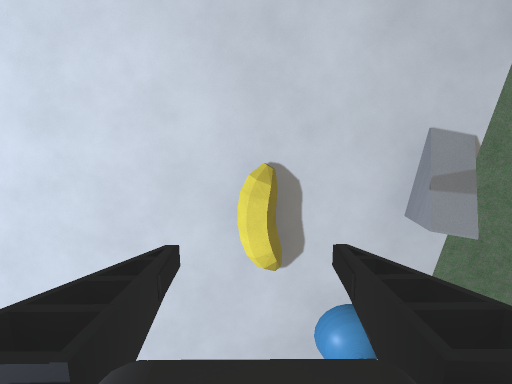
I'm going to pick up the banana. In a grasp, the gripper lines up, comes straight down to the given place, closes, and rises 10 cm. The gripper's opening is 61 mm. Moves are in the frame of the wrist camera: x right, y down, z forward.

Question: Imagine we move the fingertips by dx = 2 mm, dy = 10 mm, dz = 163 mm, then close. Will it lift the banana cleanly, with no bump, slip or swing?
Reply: Yes.
